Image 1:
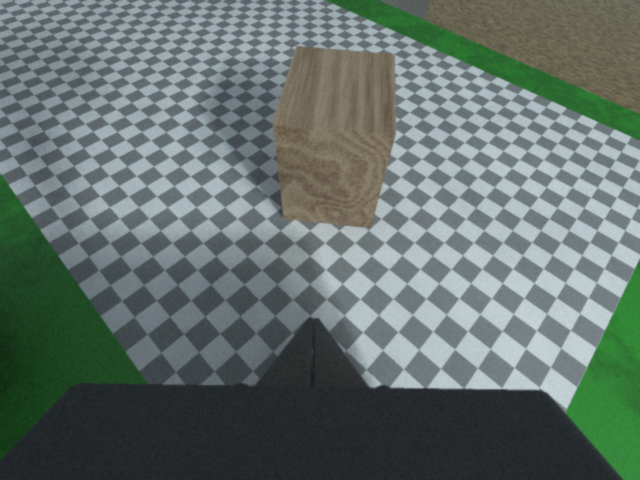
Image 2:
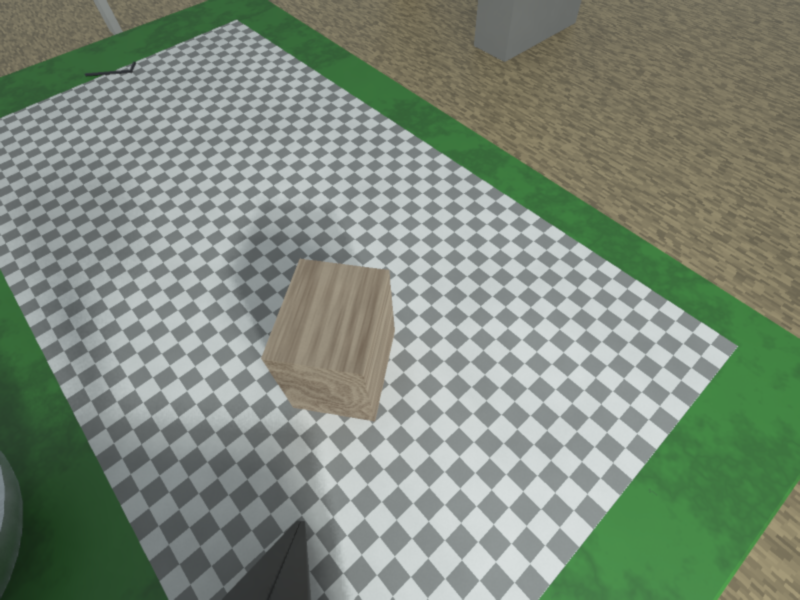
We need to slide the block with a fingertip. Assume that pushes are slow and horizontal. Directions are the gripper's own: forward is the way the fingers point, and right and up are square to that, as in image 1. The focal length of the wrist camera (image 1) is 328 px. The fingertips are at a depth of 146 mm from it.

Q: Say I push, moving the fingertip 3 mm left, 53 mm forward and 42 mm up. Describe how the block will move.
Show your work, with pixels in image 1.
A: The push goes from (313, 322) to (310, 204).
In image 1, it goes mostly up.
The center of mass is at (335, 142). Projected to the push's height, it's at (332, 178).
The push's line passes left of the center of mass.
Pushing up, left of the center of mass, turns it clockwise.
Answer: It slides, and turns clockwise by about 5° (seen from above).

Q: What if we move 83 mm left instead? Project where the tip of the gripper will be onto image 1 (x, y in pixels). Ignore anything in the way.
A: (124, 318)
